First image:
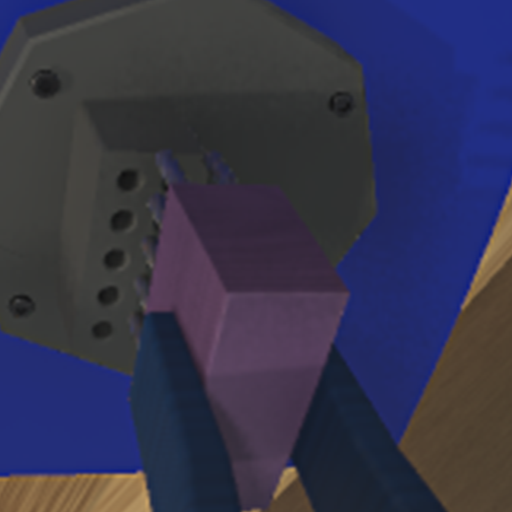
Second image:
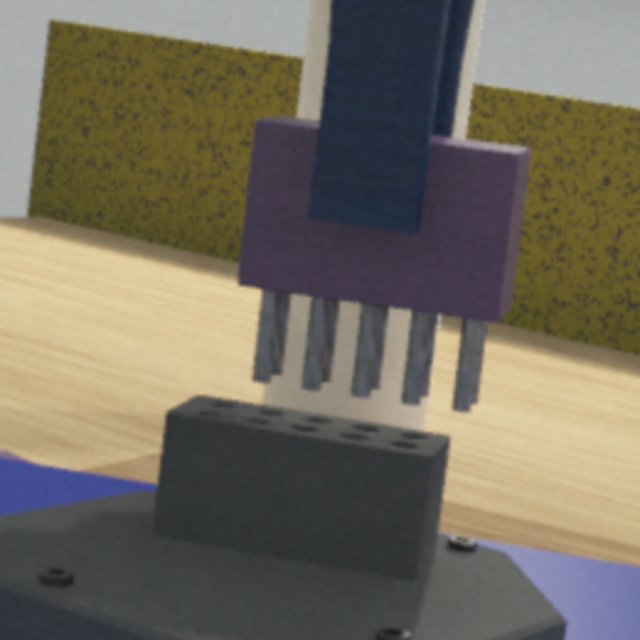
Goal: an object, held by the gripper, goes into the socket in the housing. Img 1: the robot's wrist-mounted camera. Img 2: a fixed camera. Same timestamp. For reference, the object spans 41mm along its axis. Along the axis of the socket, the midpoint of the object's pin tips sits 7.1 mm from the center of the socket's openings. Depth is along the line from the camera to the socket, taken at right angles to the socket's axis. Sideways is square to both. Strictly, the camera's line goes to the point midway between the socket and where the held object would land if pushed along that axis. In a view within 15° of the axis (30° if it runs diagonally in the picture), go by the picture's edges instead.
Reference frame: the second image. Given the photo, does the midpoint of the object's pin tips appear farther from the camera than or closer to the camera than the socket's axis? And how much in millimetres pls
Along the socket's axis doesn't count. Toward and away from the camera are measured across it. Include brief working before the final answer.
The second image: leading end at (365, 392), socket at (311, 424)
The first image: leading end at (172, 242), socket at (138, 261)
Let g be the gap along the axis, d the offset away from the second image's camera, and s the offset to the right in the second image
s ≈ 7.9 mm
In the second image it looks 6.1 mm out along the axis: 0.98 g + 0.2 d = 6.1
In the first image it looks 6.6 mm across the axis (right is positive): -0.96 d + 0.29 s = 6.6
Solving: g = 7.1 mm, d = -4.5 mm
So: 4.5 mm closer
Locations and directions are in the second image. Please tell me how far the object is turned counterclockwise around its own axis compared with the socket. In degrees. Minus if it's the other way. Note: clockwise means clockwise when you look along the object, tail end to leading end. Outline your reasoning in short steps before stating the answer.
Across its leading end, its midline runs from (258, 376) to (474, 407)
Matched to the socket, that would run from (258, 375) to (473, 408)
So it's rolled about 1° counterclockwise
So: +1
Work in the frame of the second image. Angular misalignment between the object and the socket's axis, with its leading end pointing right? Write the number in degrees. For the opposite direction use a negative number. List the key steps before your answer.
Leading end at (365, 392)
20 mm back along its center line: (379, 267)
If it were straight, that would be at (381, 267)
The difference has a component of 1.7 px left
At about 6.37 px/mm, that's 1.7 / 6.37 = 0.3 mm
Its tail end leans asin(0.3 / 20) = 1° that way, so its leading end points right
So: +1
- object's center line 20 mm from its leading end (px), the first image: (208, 317)
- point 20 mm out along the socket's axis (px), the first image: (166, 331)
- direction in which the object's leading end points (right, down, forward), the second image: [-0.12, 0.99, 0.11]
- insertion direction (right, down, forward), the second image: [-0.13, 0.99, 0.10]
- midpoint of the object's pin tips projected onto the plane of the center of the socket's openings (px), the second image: (359, 435)
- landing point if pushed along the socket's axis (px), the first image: (161, 219)
